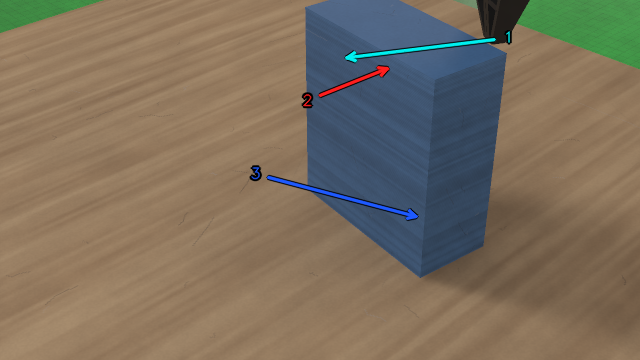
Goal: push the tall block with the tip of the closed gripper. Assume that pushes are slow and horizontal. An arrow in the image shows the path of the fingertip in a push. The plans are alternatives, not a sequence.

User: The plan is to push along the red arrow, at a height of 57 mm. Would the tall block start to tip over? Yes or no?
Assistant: Yes

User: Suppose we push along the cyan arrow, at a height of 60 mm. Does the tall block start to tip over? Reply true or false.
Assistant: true
